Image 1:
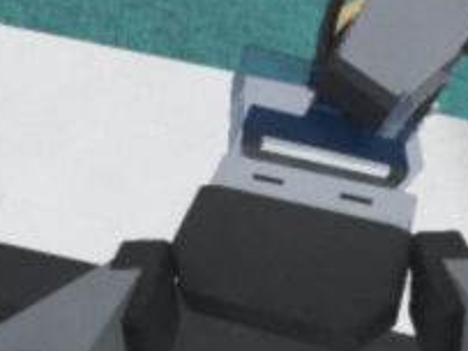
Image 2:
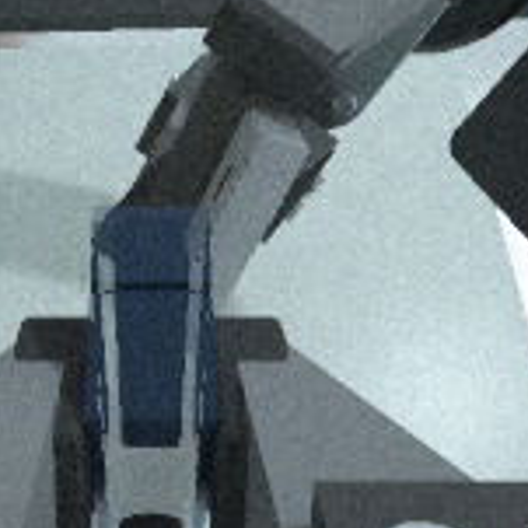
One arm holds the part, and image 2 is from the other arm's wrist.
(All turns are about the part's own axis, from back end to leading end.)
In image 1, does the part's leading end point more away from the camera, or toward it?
Away

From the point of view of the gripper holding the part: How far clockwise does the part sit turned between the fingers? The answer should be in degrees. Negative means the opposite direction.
-2

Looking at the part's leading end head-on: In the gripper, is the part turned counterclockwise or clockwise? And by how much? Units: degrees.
Clockwise, 2°
